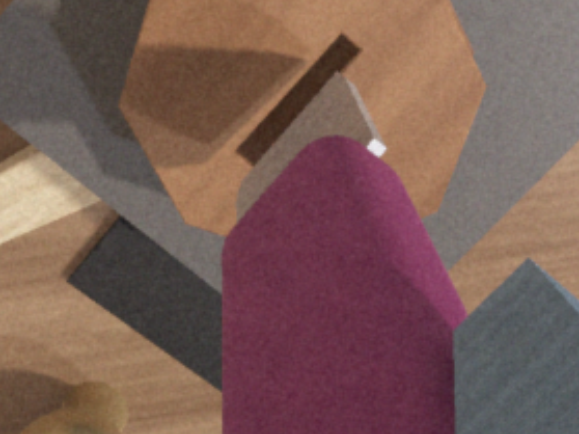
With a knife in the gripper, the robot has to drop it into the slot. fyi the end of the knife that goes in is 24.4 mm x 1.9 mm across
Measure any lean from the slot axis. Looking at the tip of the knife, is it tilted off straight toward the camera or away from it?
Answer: Away
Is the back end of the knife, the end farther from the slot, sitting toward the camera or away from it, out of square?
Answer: Toward the camera
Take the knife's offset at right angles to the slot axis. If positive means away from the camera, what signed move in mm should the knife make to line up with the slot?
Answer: -2 mm
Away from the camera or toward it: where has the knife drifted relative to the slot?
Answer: Away from it
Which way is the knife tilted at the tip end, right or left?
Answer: Left
